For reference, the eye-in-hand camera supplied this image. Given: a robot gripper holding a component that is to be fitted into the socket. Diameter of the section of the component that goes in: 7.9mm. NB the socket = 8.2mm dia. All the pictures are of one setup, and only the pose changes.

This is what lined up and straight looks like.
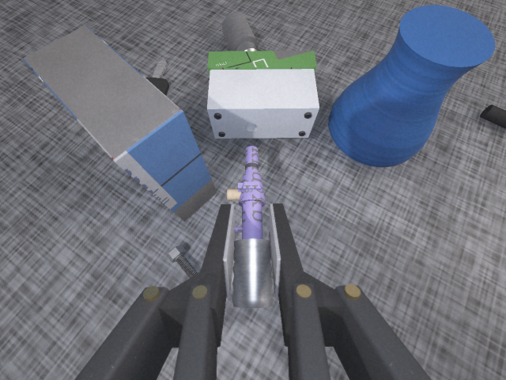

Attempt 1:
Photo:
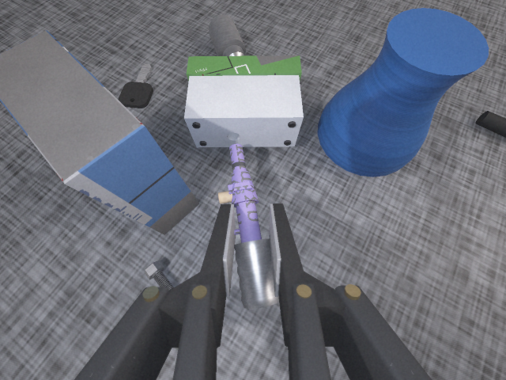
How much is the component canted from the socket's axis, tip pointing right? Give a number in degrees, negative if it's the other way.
-10
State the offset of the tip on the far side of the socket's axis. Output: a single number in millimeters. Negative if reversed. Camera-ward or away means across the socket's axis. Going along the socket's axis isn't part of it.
0
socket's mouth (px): (233,136)
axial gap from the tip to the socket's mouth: 7 mm

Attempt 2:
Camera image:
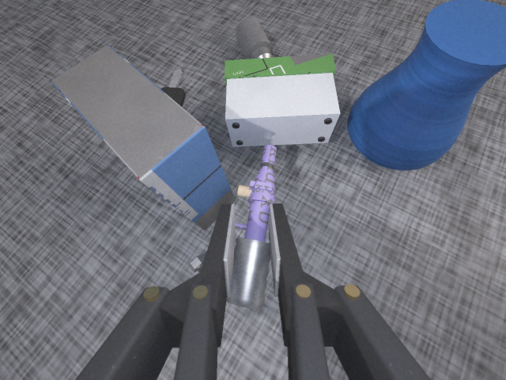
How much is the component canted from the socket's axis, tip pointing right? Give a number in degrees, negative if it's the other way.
11
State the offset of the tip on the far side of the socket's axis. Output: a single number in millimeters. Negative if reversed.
-3
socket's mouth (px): (269,135)
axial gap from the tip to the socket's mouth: 11 mm

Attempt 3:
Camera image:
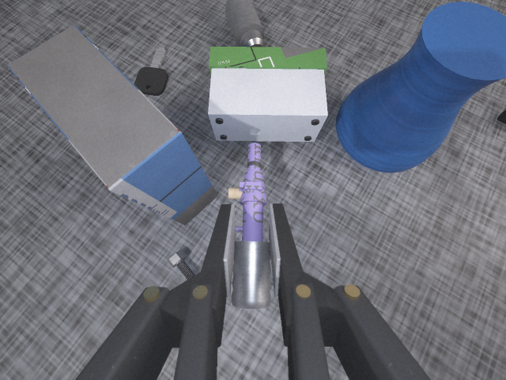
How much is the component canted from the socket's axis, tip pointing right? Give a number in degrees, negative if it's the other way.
0
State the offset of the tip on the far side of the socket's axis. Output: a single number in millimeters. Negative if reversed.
0
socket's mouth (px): (254,131)
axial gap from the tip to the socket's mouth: 10 mm

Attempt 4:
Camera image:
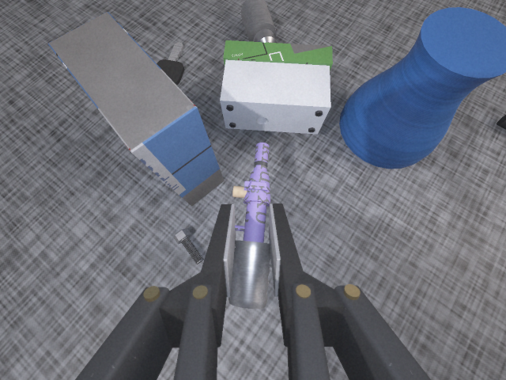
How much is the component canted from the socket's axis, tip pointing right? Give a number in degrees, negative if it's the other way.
1
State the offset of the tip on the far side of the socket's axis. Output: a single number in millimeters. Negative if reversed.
-7
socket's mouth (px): (262,120)
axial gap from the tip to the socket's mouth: 22 mm

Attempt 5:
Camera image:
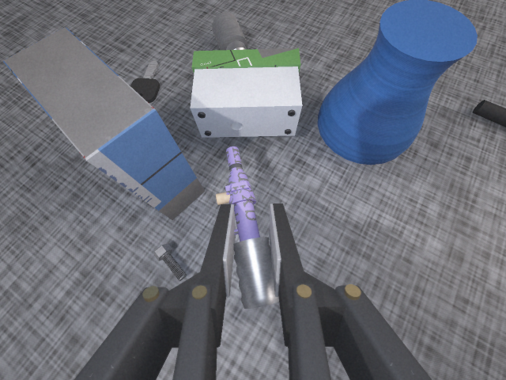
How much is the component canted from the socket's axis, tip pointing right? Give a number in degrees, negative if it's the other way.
-11
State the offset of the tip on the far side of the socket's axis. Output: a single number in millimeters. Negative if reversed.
-1
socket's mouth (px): (236,126)
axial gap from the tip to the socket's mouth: 18 mm

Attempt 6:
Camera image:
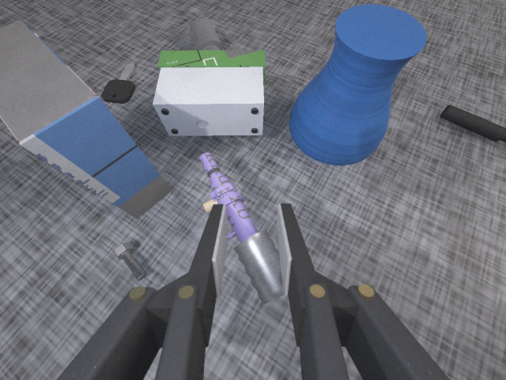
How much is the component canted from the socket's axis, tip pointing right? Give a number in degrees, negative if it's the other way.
-29
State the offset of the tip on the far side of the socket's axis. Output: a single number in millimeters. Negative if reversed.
-1
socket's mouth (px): (202,124)
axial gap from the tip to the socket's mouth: 25 mm

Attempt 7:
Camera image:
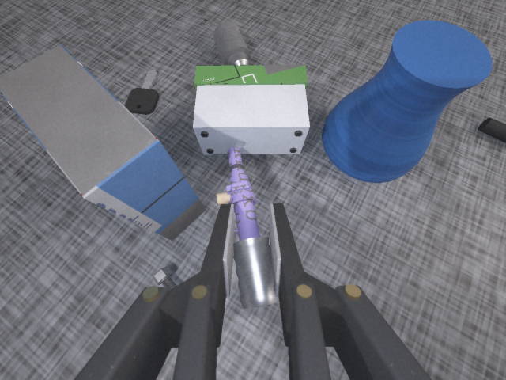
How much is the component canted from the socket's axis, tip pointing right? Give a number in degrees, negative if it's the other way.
-10
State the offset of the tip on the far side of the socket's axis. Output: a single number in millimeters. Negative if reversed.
1
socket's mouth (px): (240,144)
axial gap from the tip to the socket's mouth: 4 mm
